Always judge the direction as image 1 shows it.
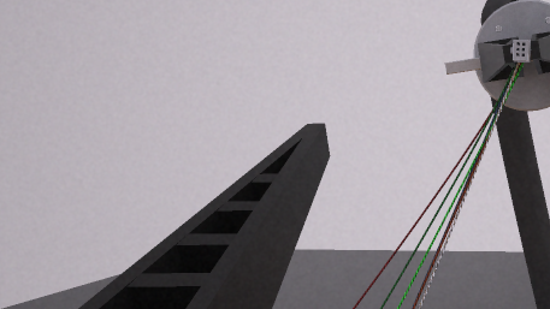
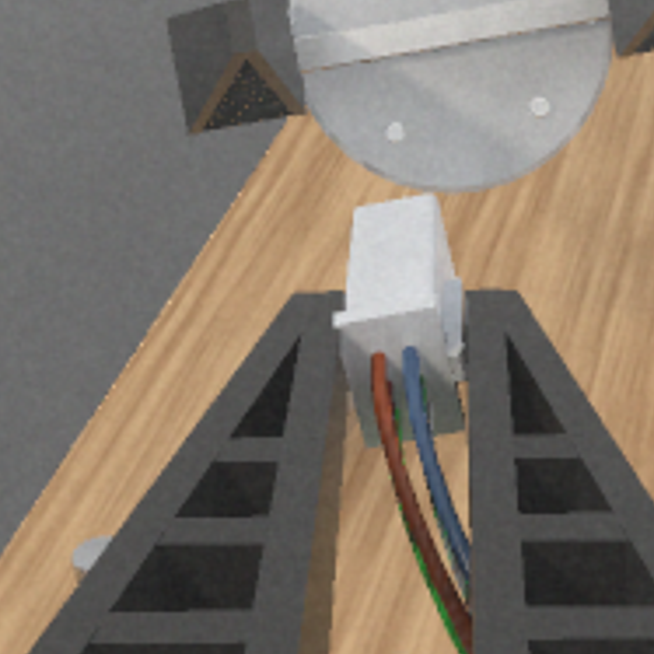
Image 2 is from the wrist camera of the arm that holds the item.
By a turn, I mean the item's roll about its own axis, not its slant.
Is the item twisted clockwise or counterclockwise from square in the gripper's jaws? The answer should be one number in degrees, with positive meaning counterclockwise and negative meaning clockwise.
-11
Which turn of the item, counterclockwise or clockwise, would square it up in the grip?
counterclockwise
